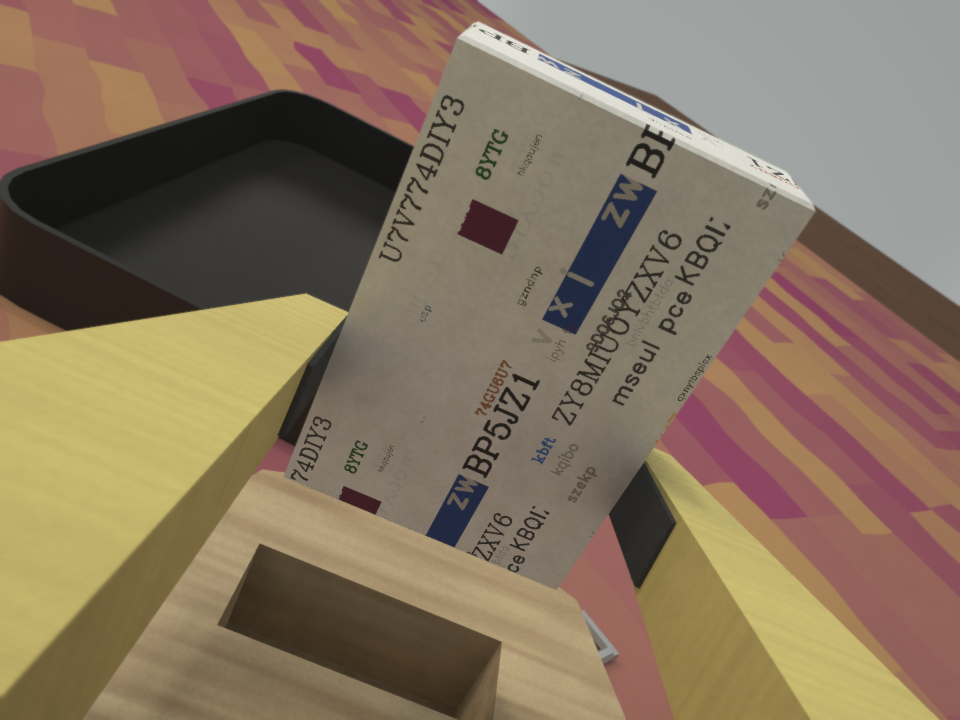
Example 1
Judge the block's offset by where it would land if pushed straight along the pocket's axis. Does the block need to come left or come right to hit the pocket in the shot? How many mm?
Right, 2 mm

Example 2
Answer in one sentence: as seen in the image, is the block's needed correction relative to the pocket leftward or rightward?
Its needed correction is rightward.

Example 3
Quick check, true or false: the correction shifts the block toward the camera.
False

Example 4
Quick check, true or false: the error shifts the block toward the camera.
True

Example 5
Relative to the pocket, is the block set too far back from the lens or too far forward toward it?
Too far forward toward the lens, 2 mm.
